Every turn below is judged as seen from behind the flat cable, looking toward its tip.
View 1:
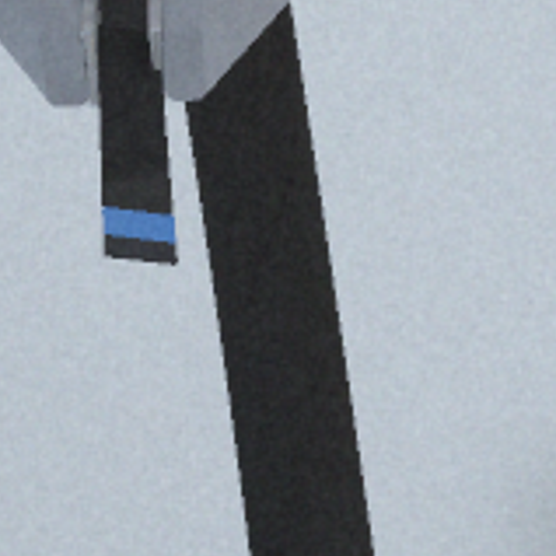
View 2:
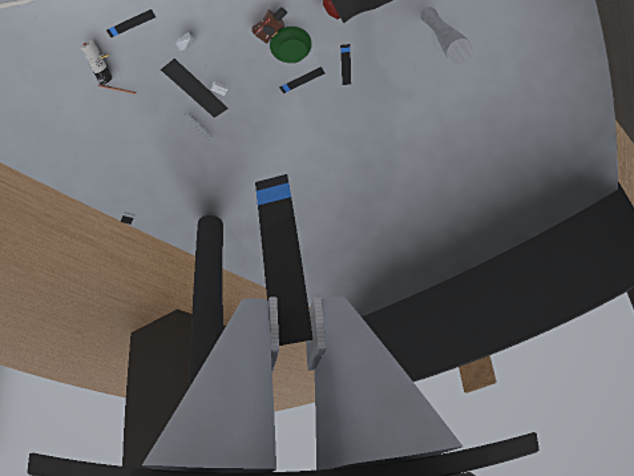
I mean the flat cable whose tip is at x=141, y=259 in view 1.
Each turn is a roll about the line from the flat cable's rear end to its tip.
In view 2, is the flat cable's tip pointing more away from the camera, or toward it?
Away

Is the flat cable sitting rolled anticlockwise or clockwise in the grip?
Anticlockwise
